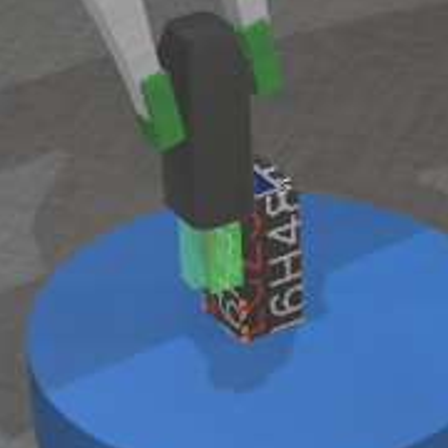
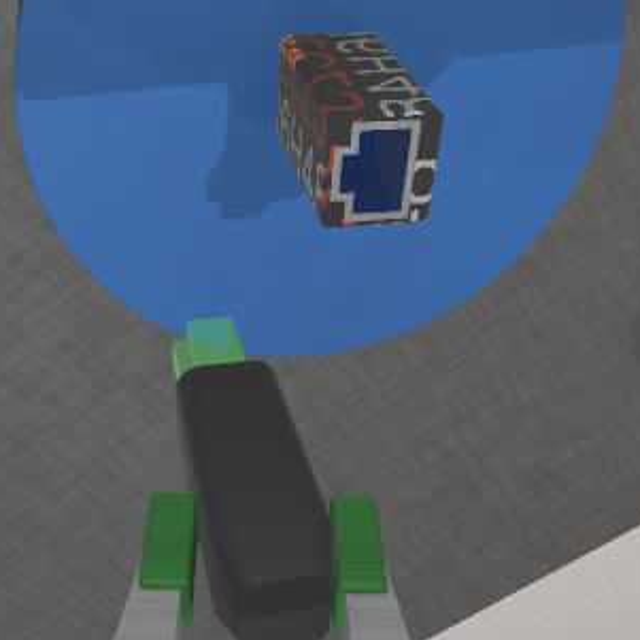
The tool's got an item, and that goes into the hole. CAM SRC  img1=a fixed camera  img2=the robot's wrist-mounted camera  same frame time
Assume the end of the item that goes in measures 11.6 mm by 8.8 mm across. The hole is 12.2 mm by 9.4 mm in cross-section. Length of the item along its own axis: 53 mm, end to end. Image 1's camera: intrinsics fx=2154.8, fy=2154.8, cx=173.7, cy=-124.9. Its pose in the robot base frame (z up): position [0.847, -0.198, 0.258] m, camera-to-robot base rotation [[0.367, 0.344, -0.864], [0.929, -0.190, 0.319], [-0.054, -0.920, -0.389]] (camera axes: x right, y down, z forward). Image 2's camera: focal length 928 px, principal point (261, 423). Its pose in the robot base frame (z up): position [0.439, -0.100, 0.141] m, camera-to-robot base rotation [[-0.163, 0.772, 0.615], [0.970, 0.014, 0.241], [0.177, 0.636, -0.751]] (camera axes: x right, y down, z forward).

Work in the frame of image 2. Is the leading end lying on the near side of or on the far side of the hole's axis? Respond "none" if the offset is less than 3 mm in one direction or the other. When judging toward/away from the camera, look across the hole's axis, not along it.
Far side

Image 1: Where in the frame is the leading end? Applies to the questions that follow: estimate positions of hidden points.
(212, 276)

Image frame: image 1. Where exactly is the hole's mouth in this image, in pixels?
(246, 180)

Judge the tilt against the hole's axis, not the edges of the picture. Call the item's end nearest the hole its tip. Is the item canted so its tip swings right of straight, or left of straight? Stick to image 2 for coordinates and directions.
Left

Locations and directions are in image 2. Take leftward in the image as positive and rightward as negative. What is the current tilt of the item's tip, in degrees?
2°

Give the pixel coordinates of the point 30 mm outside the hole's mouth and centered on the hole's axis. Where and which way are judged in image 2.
(453, 286)

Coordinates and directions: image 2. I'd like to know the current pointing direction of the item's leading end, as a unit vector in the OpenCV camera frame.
[-0.20, -0.60, 0.77]

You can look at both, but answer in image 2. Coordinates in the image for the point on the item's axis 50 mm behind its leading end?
(280, 595)

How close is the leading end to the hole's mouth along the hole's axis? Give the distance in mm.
0.4 mm

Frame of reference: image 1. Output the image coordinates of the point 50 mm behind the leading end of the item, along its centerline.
(200, 40)

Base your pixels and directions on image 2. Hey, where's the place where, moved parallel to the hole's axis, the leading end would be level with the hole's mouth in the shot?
(208, 348)

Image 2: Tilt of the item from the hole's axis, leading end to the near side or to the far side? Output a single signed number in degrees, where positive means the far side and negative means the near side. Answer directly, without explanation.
2

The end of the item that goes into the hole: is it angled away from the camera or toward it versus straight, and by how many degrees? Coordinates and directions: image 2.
Away from the camera, 2°

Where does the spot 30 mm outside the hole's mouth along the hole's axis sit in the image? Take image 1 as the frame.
(240, 52)

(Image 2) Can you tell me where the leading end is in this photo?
(209, 350)

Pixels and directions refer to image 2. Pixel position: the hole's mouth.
(381, 172)

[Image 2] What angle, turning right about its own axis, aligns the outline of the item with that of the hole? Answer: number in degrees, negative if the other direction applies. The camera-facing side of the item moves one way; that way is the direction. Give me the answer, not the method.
0

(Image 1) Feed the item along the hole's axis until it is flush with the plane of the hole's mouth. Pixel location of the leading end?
(213, 278)

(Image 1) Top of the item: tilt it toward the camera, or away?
Toward

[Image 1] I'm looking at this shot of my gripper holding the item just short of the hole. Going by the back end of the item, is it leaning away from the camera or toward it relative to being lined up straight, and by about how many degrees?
Away from the camera, 3°
